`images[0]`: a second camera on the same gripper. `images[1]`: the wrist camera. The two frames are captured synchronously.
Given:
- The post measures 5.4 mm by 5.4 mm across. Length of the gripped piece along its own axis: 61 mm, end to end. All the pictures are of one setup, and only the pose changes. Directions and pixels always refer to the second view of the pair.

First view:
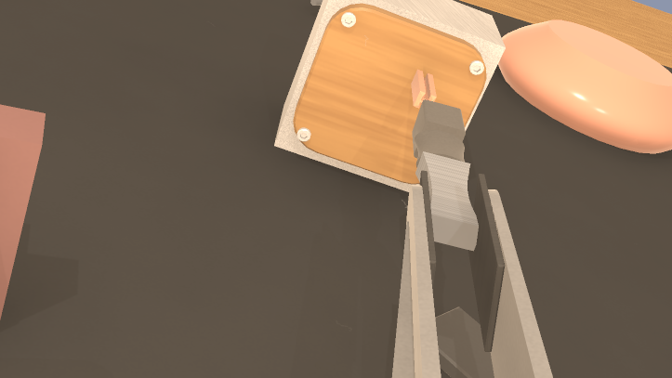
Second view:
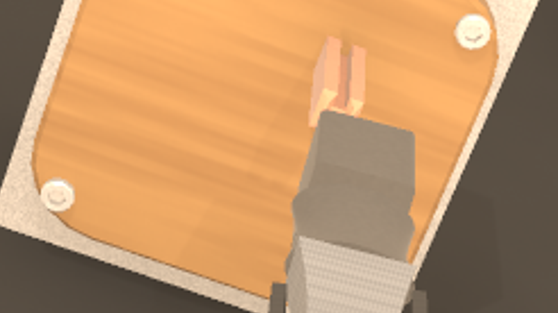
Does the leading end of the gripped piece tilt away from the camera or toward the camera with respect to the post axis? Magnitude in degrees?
toward, 1°
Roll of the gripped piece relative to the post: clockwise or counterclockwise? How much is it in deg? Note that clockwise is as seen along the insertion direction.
counterclockwise, 5°
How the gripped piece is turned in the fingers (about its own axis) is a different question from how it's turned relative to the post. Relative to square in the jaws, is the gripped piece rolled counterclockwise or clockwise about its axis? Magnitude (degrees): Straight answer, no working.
clockwise, 12°
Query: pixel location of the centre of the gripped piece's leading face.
[356, 162]
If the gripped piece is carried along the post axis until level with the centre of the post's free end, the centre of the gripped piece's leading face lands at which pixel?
[357, 124]

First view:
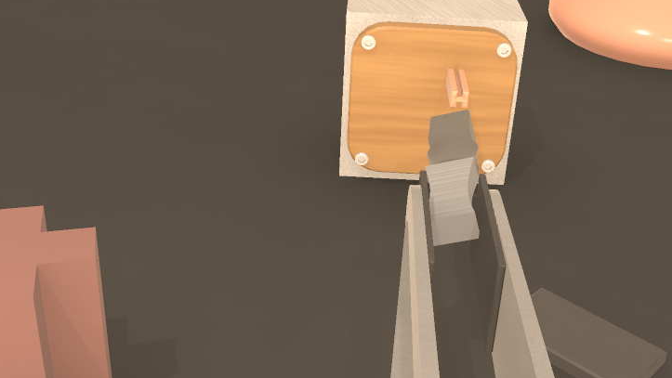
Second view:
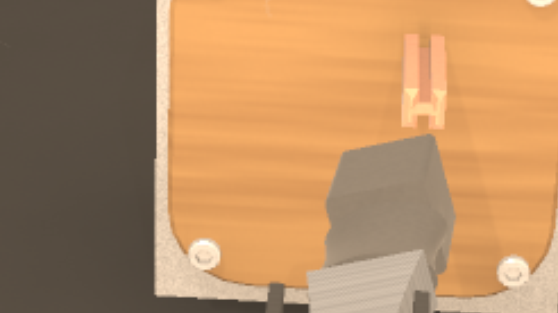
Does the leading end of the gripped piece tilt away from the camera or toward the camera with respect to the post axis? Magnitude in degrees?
away, 4°
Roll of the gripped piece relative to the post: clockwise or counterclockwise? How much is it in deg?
counterclockwise, 18°
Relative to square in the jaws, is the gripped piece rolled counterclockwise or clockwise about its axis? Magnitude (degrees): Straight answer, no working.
counterclockwise, 18°
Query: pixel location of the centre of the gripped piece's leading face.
[398, 186]
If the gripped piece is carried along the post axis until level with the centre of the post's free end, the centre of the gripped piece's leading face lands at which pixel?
[399, 128]
